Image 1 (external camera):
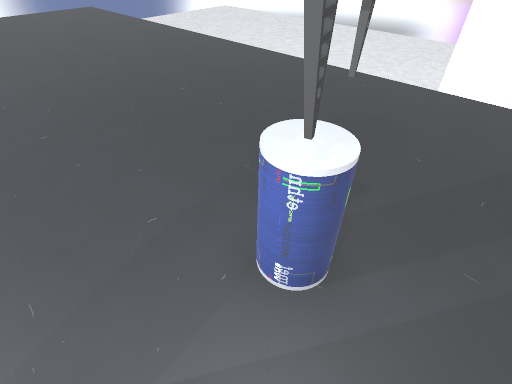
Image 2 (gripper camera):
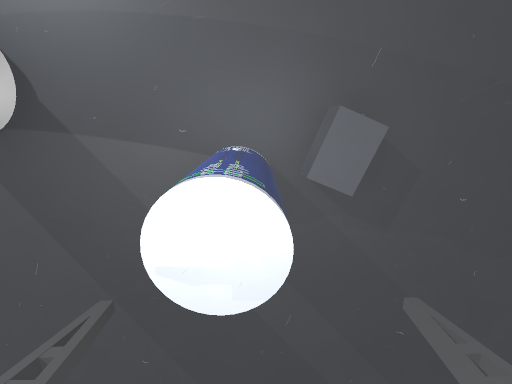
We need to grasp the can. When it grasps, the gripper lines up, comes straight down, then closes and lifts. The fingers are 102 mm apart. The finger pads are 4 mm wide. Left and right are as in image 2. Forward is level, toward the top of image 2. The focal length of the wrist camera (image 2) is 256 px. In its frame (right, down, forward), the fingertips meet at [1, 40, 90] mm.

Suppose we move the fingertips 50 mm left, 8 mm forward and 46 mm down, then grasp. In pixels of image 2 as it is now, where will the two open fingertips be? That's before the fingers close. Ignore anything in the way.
[62, 230] and [259, 228]

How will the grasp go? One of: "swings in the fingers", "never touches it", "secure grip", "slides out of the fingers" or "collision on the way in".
collision on the way in
